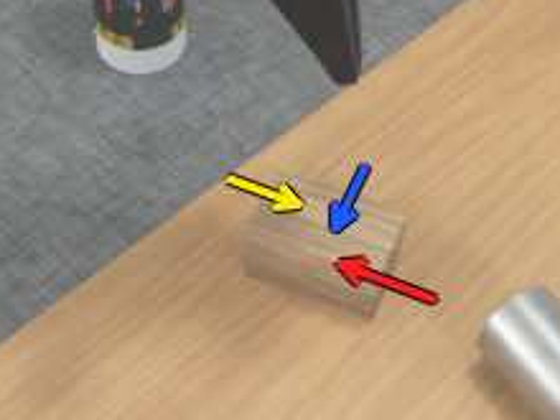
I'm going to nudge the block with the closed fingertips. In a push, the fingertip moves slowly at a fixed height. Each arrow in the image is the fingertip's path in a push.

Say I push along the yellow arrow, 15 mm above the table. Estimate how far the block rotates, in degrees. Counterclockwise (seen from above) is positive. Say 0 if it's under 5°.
-8
